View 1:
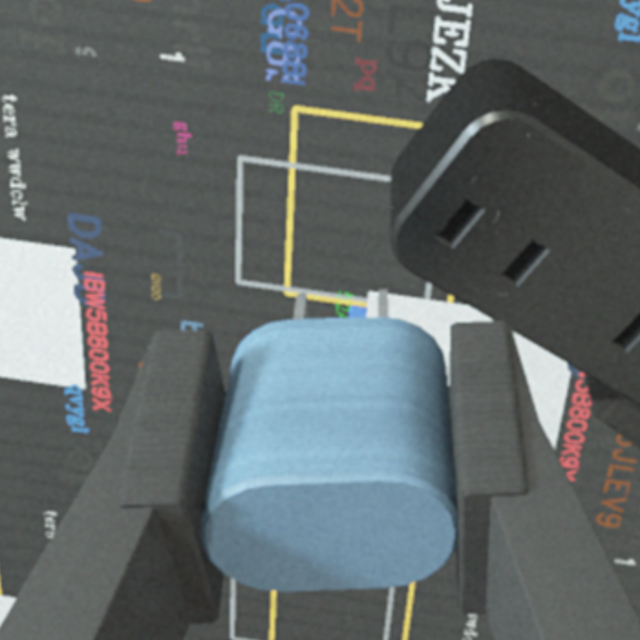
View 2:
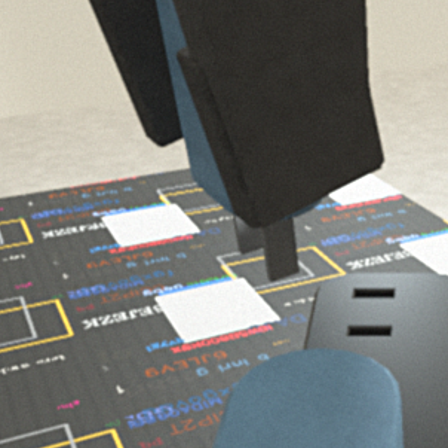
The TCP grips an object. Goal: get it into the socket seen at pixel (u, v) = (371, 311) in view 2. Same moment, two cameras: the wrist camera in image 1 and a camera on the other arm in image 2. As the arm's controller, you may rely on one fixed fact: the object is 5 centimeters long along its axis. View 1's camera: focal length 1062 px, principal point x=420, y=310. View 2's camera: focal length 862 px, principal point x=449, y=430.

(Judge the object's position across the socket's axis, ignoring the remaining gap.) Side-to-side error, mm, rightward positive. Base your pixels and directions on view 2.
-18.8 mm
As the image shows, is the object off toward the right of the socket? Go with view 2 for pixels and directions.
No
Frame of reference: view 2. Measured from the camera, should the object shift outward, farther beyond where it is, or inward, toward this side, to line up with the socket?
Inward
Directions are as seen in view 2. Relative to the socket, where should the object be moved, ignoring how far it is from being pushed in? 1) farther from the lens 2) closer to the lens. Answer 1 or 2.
2
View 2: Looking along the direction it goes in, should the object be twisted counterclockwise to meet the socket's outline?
No.
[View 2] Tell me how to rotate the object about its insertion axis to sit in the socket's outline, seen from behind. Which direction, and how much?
Clockwise, 36 degrees
